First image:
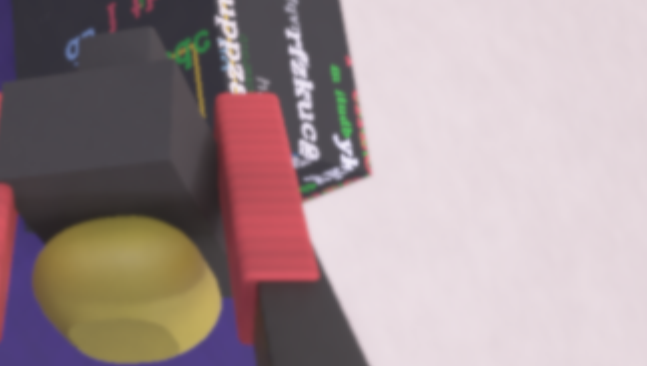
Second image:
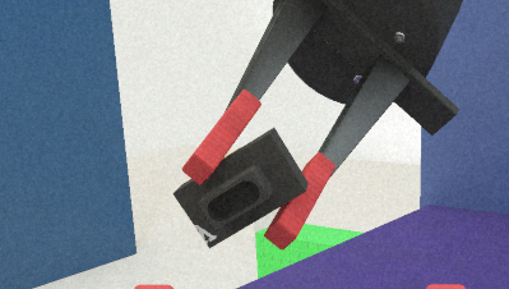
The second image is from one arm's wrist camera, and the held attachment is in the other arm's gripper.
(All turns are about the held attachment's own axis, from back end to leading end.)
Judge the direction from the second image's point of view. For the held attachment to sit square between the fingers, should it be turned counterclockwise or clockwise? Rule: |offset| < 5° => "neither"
counterclockwise
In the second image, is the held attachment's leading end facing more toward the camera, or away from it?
toward
